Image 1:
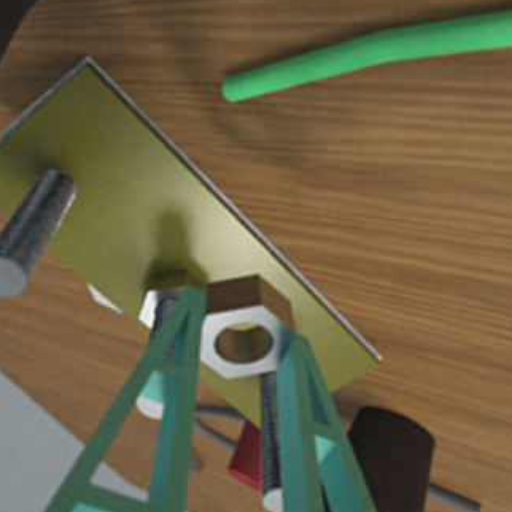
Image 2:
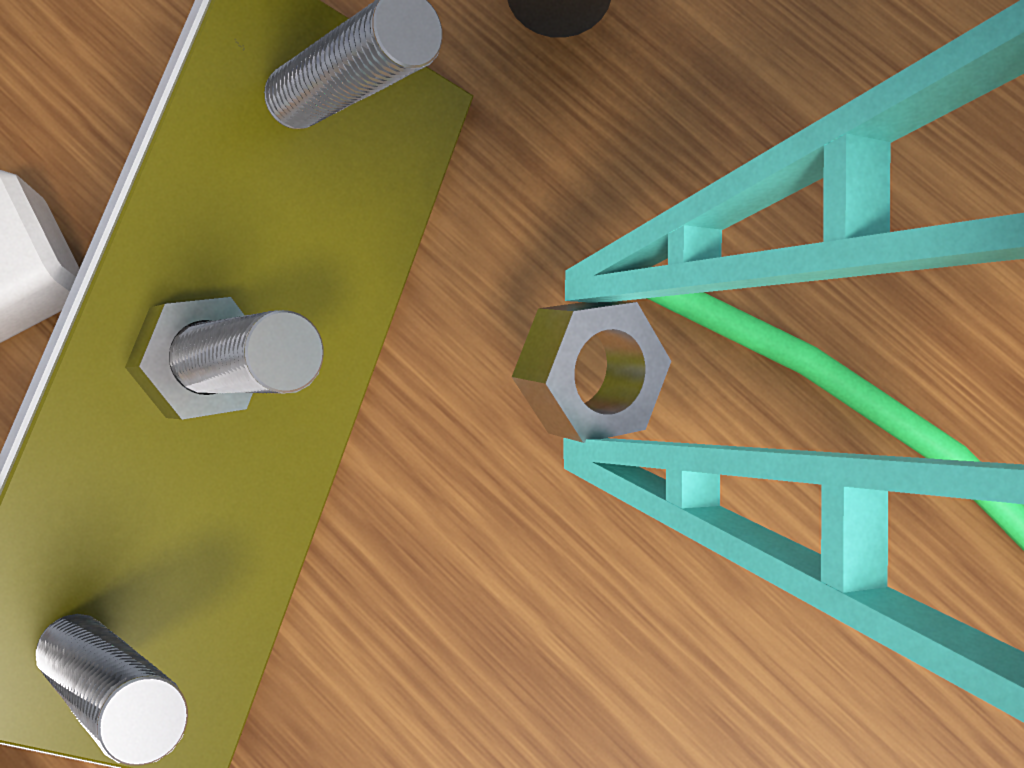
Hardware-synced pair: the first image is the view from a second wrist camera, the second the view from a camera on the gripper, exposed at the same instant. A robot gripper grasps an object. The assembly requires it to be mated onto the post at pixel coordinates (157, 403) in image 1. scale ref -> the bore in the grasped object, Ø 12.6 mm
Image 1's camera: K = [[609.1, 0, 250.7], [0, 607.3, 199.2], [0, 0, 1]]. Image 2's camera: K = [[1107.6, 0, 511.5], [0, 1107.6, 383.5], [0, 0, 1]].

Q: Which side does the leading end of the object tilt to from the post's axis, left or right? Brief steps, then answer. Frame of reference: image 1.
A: Leading end at [241, 309]
10 mm back along its center line: [243, 343]
If it were straight, that would be at [240, 340]
The difference has a component of 3.8 px right
At about 4.83 px/mm, that's 3.8 / 4.83 = 0.8 mm
Its tail end leans asin(0.8 / 10) = 5° that way, so its leading end points left
Final answer: left
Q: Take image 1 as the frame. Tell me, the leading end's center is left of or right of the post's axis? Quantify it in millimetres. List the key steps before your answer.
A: Leading end at [241, 309], post at [157, 403]
Gap along the axis ≈ 8.0 mm
Pushed straight on, it lands at [241, 287]
Its miss has a component of 70.0 px right
Scale that way ≈ 4.06 px/mm
Offset = 70.0 / 4.06 = 17.2 mm
Final answer: right, 17.2 mm
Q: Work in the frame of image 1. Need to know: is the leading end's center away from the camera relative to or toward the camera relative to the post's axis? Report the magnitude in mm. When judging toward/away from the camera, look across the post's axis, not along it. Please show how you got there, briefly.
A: Image 1: leading end at [241, 309], post at [157, 403]
Image 2: leading end at [573, 366], post at [285, 351]
Let g be the gap along the axis, d the offset away from image 1's camera, and s the offset to the right in image 1
s ≈ 17.2 mm
In image 1 it looks -21.8 mm out along the axis: 0.74 g + 0.68 d - 0.05 s = -21.8
In image 2 it looks 43.0 mm out along the axis: 0.35 g - 0.9 d + 0.26 s = 43.0
Solving: g = 8.1 mm, d = -39.6 mm
Final answer: toward, 39.6 mm
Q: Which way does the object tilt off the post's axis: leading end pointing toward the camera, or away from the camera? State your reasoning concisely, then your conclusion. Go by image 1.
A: Leading end at [241, 309]
10 mm back along its center line: [243, 343]
If it were straight, that would be at [240, 340]
The difference has a component of 3.0 px away from the camera
At about 3.74 px/mm, that's 3.0 / 3.74 = 0.8 mm
Its tail end leans asin(0.8 / 10) = 5° that way, so its leading end points toward the camera
Final answer: toward
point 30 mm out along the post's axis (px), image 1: [139, 509]
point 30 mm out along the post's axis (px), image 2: [378, 344]
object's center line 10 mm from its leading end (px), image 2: [609, 371]
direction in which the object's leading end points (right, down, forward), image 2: [-0.49, -0.10, 0.87]
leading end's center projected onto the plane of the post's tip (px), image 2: [544, 366]
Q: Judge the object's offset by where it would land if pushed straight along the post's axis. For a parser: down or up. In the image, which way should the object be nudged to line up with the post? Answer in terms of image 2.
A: up
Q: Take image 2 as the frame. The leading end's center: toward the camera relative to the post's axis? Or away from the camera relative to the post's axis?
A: away
